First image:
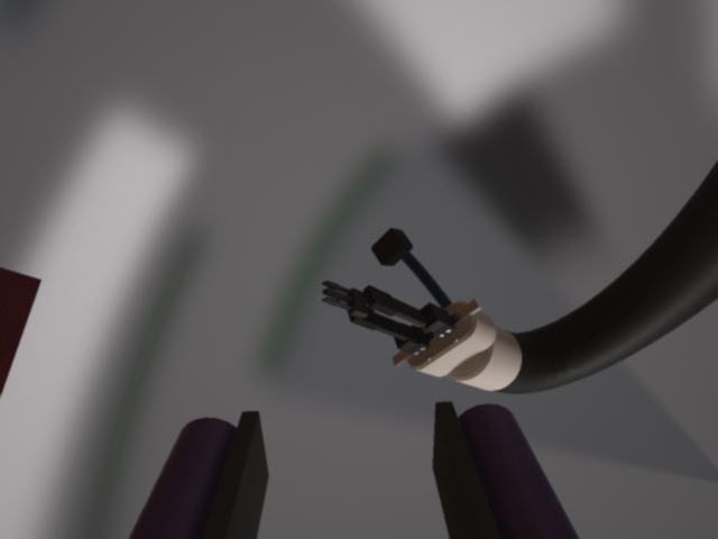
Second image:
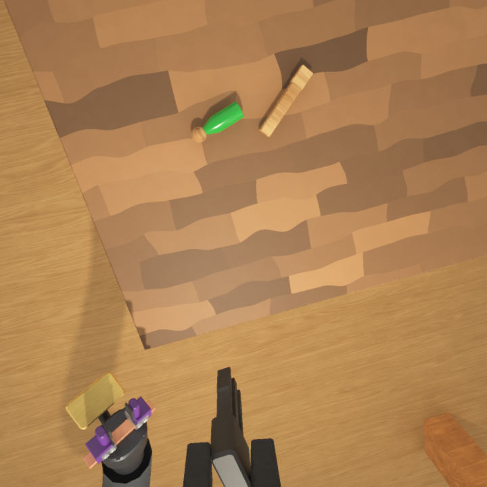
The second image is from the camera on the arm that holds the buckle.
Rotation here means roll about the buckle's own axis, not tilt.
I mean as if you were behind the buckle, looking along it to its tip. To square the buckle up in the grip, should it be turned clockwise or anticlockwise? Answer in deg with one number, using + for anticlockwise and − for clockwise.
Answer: -18
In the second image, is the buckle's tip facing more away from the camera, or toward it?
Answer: Away
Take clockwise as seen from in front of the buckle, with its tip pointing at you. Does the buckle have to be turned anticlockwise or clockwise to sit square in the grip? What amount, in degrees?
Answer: Anticlockwise, 18°
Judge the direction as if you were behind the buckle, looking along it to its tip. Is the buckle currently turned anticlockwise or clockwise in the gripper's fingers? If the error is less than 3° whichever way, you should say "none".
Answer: Anticlockwise
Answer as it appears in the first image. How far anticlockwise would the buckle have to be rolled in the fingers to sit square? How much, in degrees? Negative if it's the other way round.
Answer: +18
